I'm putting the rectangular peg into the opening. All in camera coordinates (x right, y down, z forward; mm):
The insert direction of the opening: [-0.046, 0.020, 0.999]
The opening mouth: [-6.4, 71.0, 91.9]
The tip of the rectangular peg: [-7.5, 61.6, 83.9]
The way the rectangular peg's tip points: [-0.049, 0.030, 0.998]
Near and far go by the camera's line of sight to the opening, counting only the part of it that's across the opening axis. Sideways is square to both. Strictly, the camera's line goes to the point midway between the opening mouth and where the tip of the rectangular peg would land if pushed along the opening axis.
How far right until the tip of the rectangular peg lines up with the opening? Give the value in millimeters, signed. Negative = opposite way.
2

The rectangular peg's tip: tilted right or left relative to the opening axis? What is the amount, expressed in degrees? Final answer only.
0 degrees

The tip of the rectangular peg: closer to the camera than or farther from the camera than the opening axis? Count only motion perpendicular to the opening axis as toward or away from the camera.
Closer

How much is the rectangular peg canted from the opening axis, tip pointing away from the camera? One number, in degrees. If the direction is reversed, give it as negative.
1
